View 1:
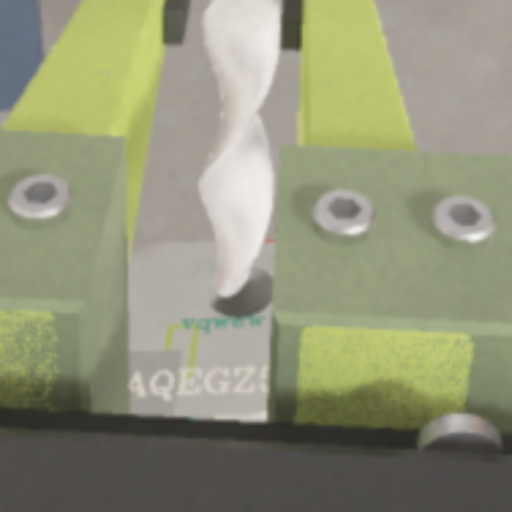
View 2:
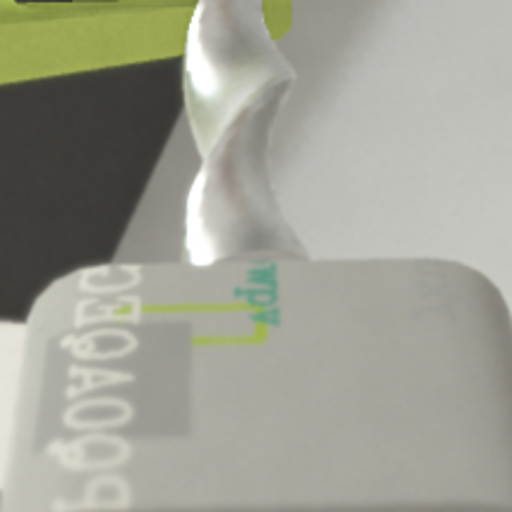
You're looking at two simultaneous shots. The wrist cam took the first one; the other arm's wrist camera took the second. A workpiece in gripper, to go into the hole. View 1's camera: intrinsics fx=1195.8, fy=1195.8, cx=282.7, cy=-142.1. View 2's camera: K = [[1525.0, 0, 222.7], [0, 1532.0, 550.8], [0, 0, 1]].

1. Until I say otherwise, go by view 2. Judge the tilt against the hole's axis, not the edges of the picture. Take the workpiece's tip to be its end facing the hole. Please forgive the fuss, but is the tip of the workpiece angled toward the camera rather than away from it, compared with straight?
No
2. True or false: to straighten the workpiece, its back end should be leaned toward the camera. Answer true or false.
false
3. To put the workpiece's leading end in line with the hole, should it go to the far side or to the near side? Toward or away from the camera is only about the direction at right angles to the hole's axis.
Far side
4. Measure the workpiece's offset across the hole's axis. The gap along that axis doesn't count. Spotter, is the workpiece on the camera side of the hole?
Yes
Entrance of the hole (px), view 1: (241, 291)
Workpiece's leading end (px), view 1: (233, 270)
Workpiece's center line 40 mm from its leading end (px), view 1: (240, 37)
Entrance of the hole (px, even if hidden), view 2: (344, 358)
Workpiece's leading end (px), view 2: (246, 275)
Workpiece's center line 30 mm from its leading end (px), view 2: (239, 64)
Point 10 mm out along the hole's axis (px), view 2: (336, 284)
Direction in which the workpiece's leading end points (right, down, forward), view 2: [0.01, 0.77, -0.64]
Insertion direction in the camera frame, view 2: [0.01, 0.68, -0.73]
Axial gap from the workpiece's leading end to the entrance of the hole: 11.0 mm
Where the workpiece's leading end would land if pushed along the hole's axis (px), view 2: (249, 357)
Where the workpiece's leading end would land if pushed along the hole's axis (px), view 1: (241, 327)
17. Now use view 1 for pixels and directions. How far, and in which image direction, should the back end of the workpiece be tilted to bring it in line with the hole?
7° to the left
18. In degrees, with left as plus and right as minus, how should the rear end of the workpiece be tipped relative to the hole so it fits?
+7°
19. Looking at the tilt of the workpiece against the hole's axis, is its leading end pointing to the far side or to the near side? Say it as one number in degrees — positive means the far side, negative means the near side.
1
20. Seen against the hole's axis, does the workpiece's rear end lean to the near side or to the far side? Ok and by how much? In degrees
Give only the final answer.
Near side, 1°
